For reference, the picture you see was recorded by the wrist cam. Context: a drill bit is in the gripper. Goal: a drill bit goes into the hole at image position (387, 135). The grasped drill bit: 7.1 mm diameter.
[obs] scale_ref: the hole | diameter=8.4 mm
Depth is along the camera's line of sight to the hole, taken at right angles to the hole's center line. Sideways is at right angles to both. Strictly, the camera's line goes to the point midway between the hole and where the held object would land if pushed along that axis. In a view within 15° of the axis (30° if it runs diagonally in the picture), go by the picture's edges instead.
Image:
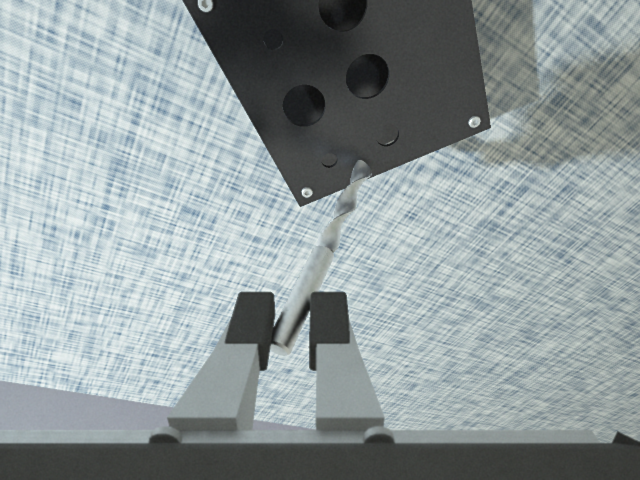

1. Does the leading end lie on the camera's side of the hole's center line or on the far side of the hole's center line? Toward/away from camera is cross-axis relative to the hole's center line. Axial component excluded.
far side

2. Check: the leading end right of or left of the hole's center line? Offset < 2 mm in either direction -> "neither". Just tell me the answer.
left

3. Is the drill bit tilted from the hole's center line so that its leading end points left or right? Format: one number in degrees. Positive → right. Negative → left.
30

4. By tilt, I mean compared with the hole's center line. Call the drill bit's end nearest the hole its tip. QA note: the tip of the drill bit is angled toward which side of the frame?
Right

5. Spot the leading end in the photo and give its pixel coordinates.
(364, 166)

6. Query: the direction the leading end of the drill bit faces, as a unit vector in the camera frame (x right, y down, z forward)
[0.36, -0.73, 0.58]

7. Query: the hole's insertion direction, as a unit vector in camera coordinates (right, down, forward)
[-0.11, -0.63, 0.77]

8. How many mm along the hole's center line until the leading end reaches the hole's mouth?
1 mm

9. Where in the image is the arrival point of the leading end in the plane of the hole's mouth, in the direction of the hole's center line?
(364, 164)

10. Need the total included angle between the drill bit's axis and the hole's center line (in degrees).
30°
